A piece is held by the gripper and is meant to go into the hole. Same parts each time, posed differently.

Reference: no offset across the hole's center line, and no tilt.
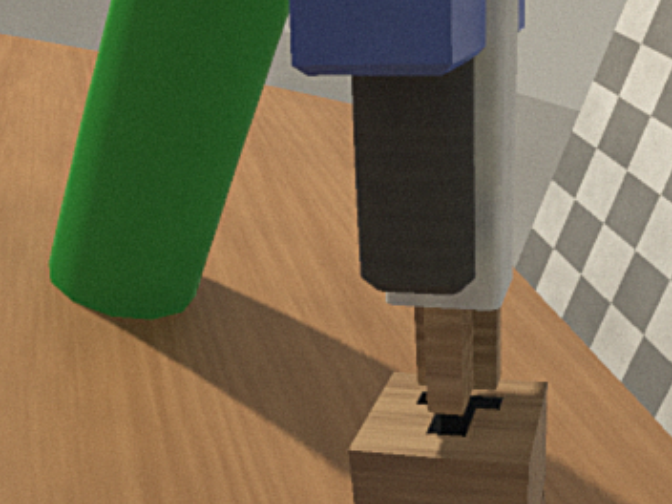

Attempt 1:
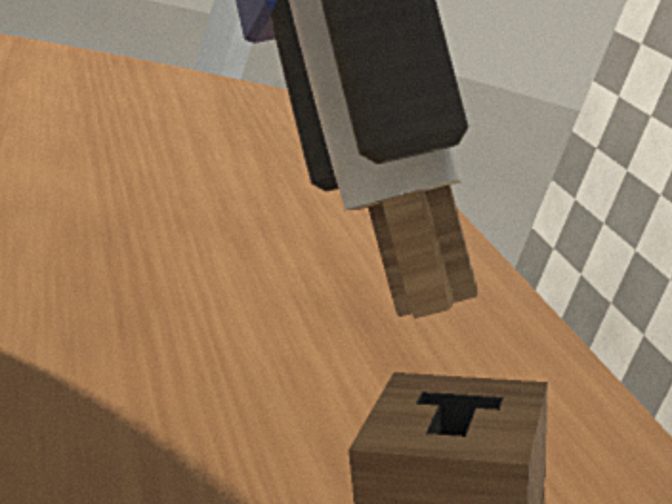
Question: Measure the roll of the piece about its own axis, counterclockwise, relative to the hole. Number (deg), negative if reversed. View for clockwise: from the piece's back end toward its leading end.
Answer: 9
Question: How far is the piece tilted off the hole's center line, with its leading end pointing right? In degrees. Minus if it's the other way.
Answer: 13
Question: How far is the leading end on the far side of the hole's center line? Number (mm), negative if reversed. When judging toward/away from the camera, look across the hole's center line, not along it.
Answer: 0.5
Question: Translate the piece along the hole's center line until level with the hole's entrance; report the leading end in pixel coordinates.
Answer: (439, 412)
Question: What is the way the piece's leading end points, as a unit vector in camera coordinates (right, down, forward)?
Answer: [0.25, 0.96, 0.13]
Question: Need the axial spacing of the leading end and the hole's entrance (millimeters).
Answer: 13.3 mm

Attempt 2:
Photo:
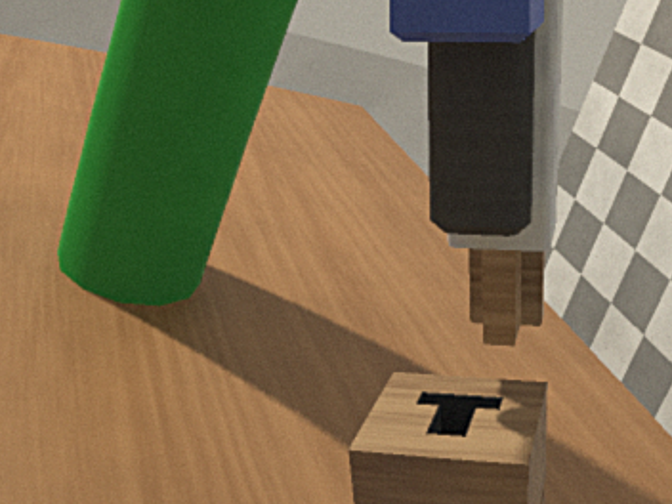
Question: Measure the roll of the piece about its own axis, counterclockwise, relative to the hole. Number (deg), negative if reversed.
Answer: 1
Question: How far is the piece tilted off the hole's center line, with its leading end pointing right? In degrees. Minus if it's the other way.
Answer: 0
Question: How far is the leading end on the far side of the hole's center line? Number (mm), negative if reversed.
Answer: 15.2
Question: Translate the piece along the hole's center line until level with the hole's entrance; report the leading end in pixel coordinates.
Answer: (503, 359)
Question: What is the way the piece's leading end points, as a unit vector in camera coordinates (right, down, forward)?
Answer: [-0.01, 0.91, 0.41]
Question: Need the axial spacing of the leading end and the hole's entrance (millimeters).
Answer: 4.2 mm

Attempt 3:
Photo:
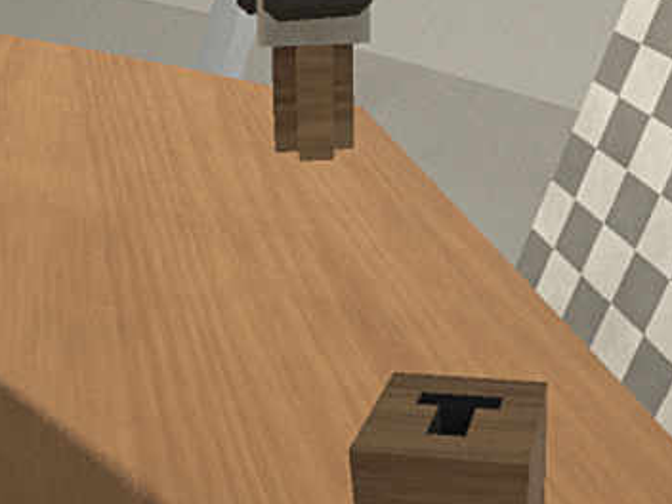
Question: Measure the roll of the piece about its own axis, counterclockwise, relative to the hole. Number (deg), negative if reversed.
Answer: 22
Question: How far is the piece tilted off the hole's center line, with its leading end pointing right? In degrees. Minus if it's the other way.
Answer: -1
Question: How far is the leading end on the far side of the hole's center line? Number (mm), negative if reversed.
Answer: 12.3
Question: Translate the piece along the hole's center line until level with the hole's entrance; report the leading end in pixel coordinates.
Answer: (331, 376)
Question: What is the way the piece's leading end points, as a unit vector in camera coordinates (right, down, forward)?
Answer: [-0.03, 0.93, 0.36]
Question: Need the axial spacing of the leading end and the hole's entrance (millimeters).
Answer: 29.5 mm

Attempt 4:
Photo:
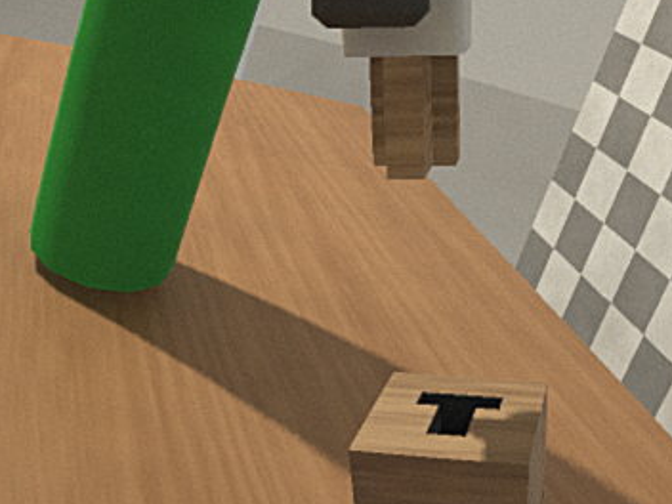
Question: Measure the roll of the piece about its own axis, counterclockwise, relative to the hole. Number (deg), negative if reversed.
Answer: 5
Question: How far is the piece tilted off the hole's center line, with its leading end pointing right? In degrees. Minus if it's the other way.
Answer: 0
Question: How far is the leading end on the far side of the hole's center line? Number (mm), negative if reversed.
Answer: 4.1
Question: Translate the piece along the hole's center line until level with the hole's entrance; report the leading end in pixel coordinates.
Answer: (421, 399)
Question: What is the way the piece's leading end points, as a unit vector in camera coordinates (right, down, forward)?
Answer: [0.00, 0.92, 0.39]
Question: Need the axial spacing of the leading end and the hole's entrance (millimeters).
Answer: 28.7 mm

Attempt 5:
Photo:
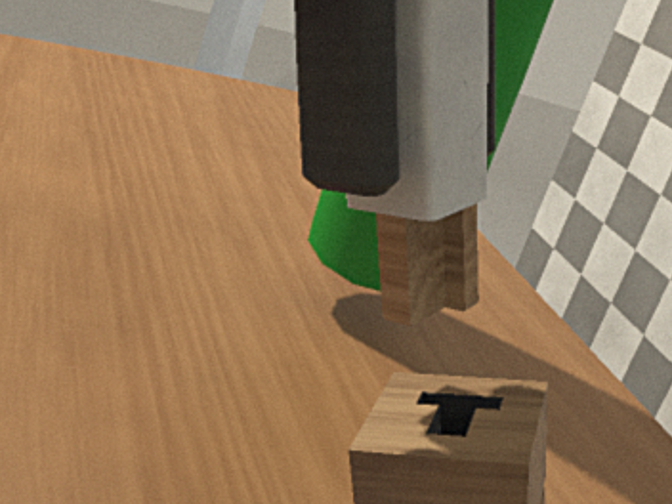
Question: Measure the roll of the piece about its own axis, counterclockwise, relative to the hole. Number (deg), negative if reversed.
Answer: -24
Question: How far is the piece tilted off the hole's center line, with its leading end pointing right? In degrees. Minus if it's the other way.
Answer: 1
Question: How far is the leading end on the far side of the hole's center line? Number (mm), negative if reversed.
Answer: 5.3
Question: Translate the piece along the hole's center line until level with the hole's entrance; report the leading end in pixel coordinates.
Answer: (425, 394)
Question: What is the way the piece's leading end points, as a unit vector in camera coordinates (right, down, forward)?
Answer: [0.00, 0.92, 0.40]
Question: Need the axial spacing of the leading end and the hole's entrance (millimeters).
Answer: 11.4 mm

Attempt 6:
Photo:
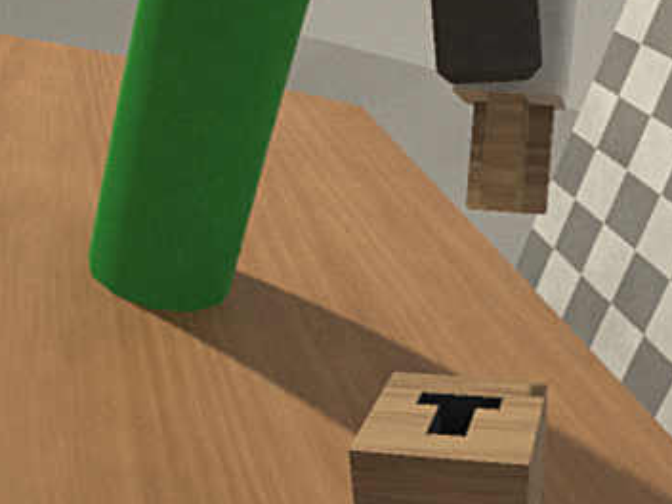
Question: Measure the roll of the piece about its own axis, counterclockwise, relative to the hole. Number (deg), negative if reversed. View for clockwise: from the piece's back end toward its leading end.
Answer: 0
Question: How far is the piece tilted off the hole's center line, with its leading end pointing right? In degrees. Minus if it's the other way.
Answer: -5
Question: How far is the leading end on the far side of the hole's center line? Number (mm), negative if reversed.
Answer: 9.1
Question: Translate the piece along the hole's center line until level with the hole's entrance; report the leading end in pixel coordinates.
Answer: (502, 379)
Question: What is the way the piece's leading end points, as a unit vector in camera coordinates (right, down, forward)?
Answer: [-0.08, 0.99, 0.09]
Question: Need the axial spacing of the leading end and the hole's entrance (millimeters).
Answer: 22.4 mm

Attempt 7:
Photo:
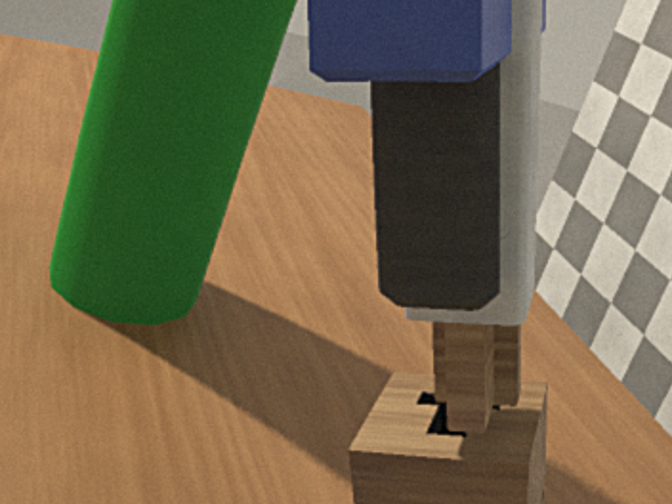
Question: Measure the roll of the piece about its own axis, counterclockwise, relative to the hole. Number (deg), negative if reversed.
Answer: 1
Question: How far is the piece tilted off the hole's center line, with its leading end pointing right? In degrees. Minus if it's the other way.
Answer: 0
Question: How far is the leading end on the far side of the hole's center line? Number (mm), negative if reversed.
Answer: -4.2
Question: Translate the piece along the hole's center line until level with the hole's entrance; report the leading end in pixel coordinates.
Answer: (473, 430)
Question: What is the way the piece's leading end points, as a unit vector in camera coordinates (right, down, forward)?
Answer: [-0.01, 0.92, 0.39]
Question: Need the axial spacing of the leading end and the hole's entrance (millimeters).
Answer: 2.5 mm
